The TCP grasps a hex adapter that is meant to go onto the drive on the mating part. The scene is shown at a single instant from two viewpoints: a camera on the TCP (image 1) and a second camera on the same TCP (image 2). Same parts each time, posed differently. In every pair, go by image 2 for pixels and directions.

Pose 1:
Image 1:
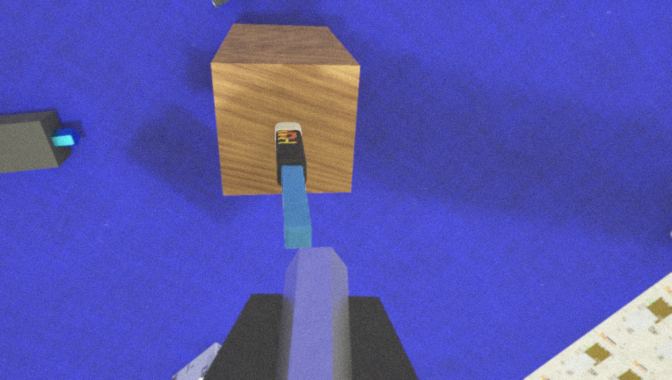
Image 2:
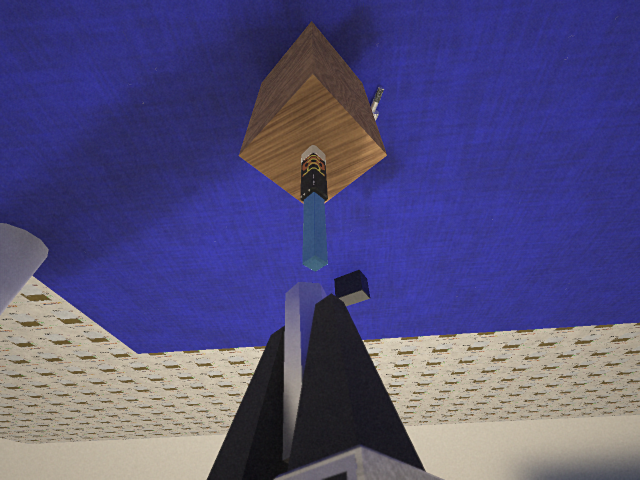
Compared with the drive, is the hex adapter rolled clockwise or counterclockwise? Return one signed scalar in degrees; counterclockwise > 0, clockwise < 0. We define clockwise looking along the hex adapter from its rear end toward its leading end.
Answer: 4
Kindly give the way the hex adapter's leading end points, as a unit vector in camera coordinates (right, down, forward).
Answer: [-0.08, -0.64, 0.76]

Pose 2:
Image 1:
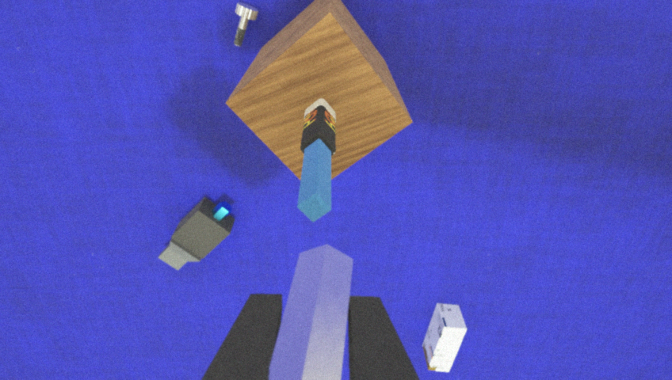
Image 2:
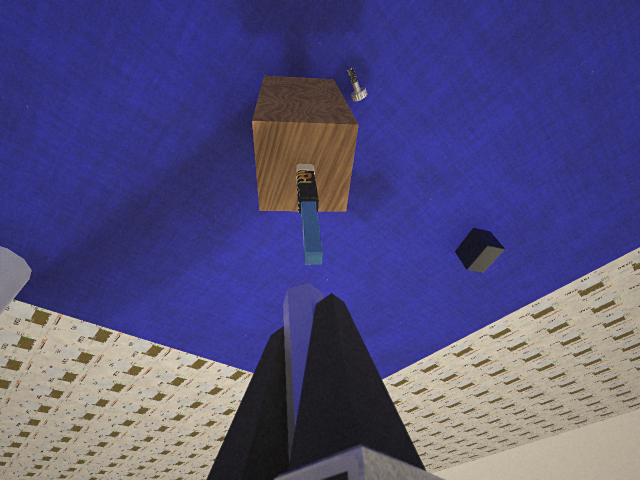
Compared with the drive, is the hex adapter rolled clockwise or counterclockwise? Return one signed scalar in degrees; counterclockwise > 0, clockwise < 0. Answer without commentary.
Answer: -12
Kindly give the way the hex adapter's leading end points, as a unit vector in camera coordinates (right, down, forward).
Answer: [-0.13, -0.55, 0.83]

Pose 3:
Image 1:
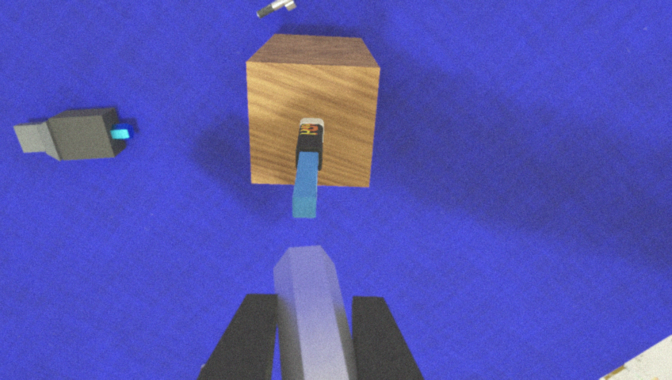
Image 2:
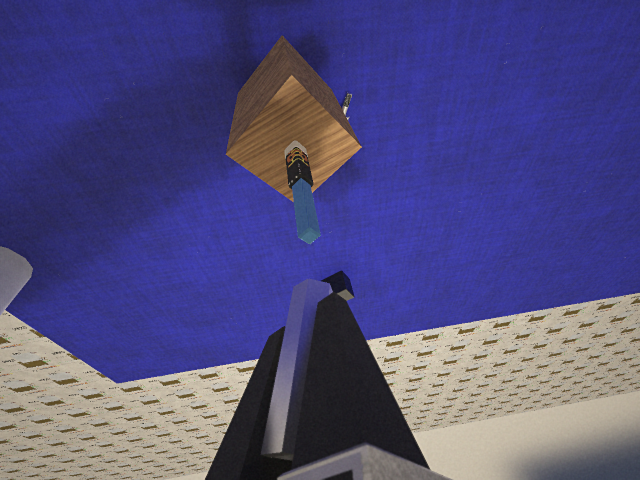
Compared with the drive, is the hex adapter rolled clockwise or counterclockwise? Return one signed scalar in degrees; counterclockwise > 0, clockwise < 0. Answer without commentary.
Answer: 0
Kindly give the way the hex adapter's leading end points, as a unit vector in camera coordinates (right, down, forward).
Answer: [0.09, -0.69, 0.72]

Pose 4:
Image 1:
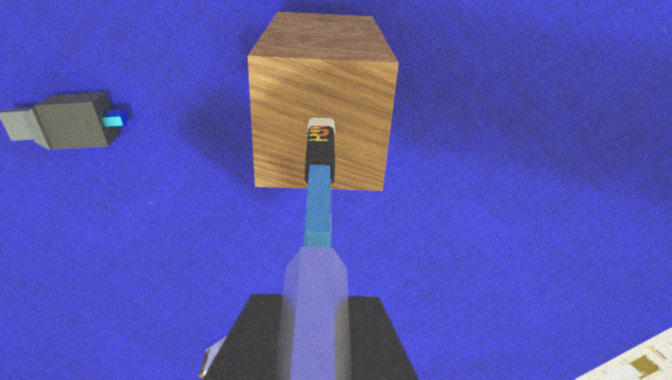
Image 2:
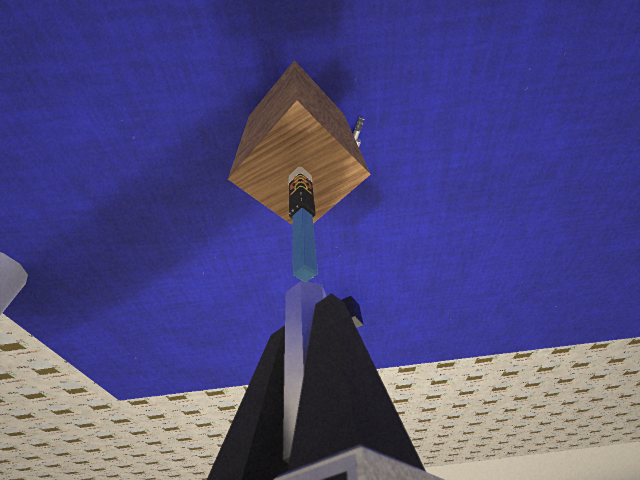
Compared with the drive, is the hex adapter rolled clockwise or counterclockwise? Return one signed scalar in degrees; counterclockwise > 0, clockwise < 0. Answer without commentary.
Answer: 0
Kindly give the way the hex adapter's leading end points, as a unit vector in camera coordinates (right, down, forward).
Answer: [-0.08, -0.64, 0.76]
